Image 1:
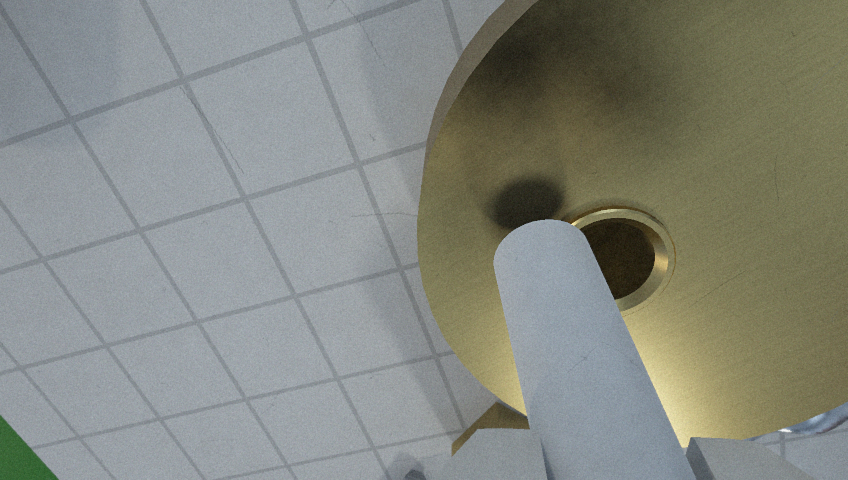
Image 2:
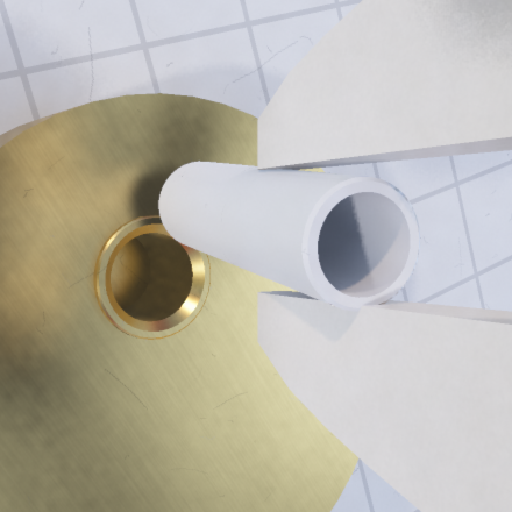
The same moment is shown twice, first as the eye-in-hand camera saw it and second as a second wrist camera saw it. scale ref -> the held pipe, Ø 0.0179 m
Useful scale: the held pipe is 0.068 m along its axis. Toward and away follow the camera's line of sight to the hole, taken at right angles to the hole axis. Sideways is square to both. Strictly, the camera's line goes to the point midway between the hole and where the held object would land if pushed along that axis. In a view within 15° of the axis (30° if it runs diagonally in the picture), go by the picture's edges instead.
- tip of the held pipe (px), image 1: x=541, y=258
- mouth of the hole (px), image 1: x=609, y=268
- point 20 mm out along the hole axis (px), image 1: x=638, y=328
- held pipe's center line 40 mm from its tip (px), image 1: x=606, y=452
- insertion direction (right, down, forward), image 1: [0.04, -0.47, 0.88]
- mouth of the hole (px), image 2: x=156, y=277
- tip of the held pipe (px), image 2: x=201, y=204
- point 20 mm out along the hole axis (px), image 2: x=200, y=285
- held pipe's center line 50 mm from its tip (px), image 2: x=306, y=230
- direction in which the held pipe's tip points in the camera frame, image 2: [-0.42, -0.11, 0.90]
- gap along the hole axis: 7.6 mm
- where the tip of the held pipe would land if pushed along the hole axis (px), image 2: x=184, y=204
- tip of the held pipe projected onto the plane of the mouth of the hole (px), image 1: x=535, y=239

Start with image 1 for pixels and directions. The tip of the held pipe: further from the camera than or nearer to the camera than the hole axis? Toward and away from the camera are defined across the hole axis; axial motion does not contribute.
nearer

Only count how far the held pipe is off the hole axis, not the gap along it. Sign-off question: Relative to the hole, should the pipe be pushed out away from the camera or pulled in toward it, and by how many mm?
Out away from the camera, 12.2 mm

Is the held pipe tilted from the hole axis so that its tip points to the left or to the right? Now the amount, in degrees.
left, 1 deg

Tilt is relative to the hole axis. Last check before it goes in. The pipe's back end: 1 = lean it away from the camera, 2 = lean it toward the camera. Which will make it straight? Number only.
2

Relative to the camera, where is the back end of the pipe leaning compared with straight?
Away from the camera

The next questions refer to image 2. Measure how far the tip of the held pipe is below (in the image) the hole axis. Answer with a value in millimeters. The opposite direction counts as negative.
-15.9

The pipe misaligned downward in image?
No
